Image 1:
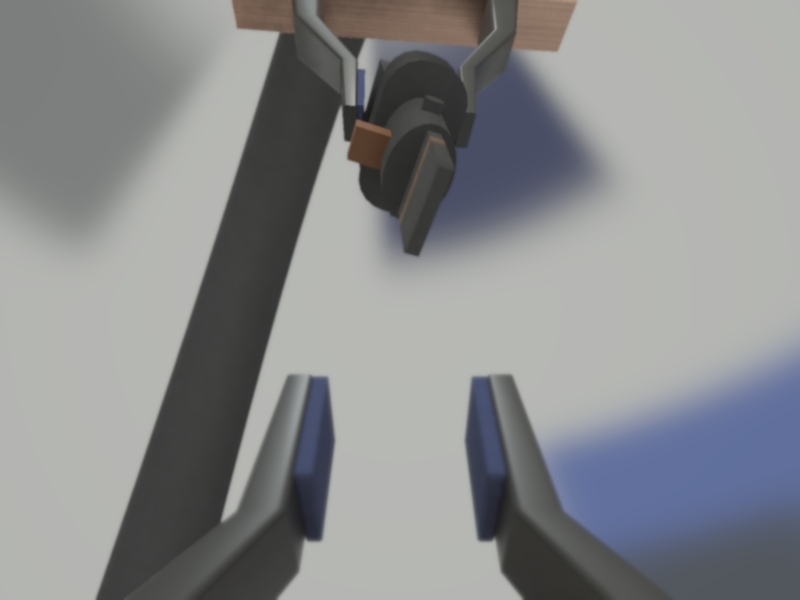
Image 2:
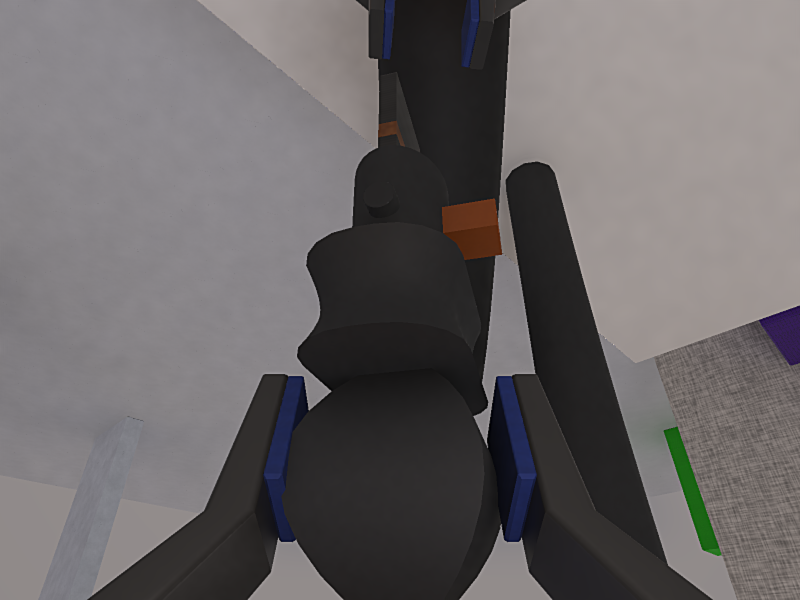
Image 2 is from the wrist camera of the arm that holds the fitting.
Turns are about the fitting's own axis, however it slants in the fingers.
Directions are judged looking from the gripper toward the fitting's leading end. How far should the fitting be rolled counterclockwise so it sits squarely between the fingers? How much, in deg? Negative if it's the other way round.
-14
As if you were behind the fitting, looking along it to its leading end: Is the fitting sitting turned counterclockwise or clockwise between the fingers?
counterclockwise
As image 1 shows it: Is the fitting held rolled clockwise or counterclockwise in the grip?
clockwise
